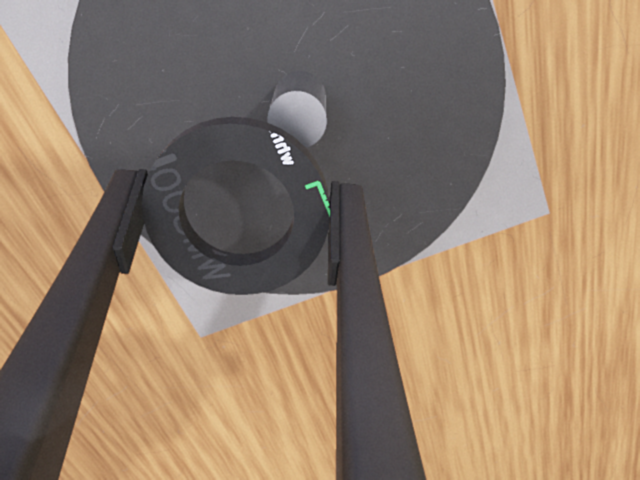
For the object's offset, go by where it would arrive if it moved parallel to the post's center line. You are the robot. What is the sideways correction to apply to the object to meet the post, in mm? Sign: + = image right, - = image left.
+7.7 mm

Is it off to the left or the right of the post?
left

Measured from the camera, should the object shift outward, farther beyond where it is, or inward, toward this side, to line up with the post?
Inward
